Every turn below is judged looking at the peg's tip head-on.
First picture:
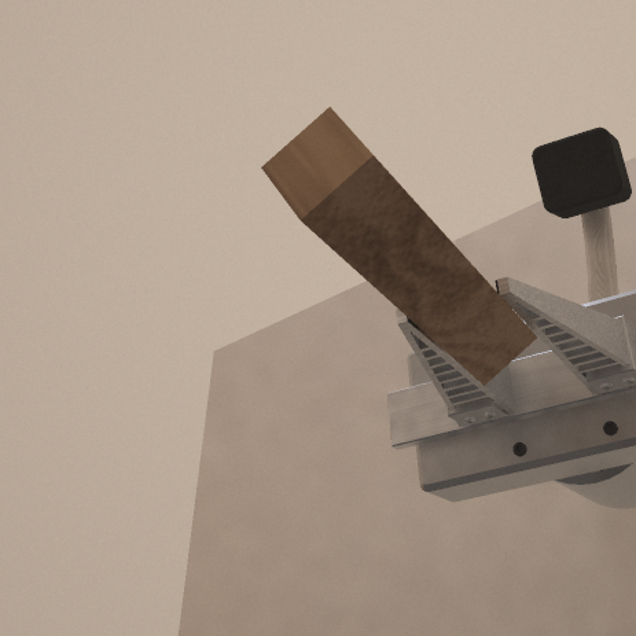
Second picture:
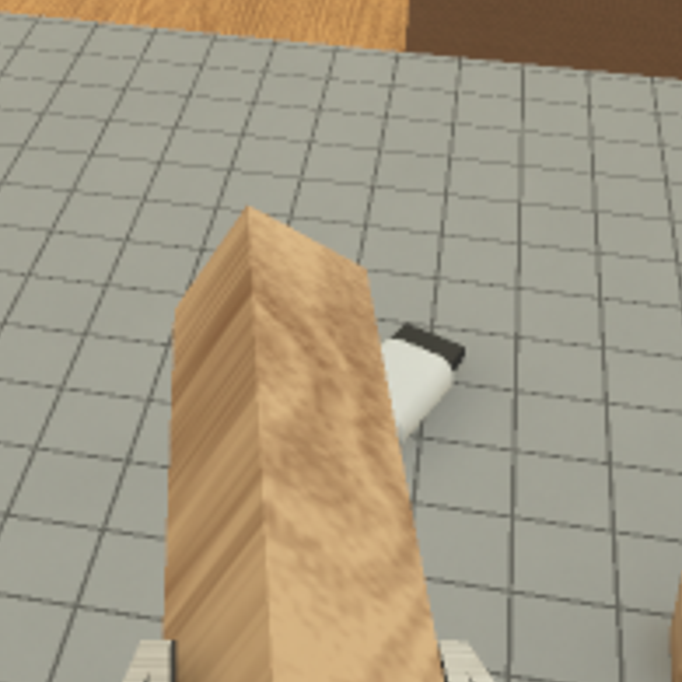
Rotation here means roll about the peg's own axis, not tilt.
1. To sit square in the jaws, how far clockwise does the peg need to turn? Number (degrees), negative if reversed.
+30.5
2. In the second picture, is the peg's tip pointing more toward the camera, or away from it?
away
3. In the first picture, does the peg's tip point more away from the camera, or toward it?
toward
